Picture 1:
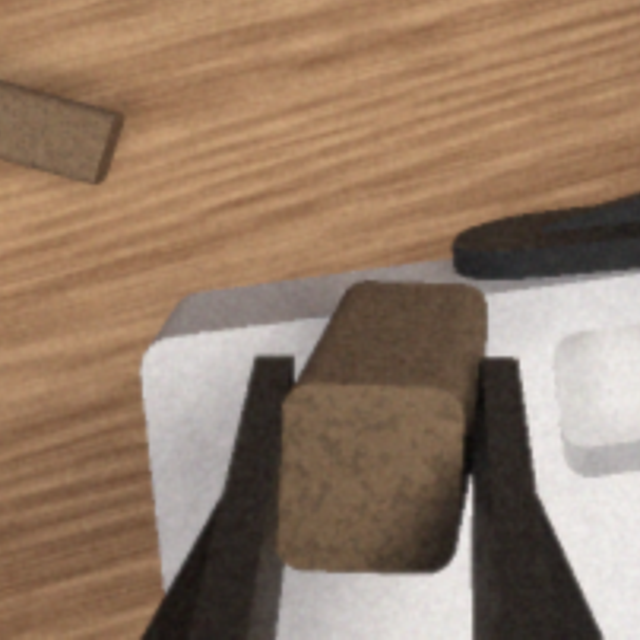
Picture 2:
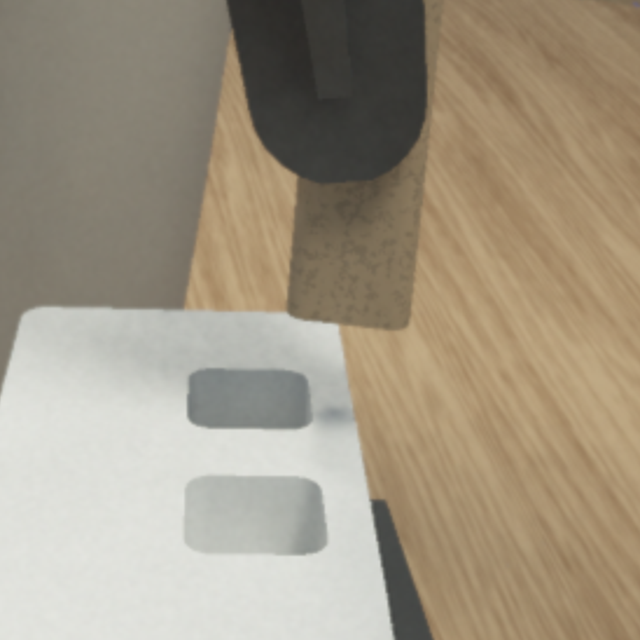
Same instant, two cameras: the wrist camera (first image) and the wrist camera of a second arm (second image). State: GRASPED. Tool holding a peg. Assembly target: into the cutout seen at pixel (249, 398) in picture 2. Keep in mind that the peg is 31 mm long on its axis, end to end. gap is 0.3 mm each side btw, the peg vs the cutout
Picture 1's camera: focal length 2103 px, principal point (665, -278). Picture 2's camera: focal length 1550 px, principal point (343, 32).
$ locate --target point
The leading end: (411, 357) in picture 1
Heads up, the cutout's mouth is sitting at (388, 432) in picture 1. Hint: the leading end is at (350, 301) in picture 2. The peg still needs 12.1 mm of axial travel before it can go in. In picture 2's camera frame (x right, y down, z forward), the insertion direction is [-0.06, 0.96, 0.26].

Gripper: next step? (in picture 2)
Swing the peg's rear end 2.4° toward the viewer, pivoting on its leading end. Twist it 9.0° anticlockwise, as seen from its rear end. Move the peg 0.0092 m to the left and 0.0027 m away from the viewer. Then push it straight in.

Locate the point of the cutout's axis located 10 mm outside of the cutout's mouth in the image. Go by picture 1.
(381, 470)

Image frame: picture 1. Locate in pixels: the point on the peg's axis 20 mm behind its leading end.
(386, 429)

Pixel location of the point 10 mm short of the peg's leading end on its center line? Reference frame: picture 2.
(359, 201)

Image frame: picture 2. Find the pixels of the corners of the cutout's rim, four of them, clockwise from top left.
(188, 367), (306, 370), (314, 430), (186, 428)

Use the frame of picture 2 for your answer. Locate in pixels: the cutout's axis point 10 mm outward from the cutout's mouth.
(254, 304)

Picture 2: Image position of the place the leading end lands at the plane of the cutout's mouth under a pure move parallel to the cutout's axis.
(342, 417)

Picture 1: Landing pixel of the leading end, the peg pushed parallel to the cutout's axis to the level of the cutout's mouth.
(418, 319)
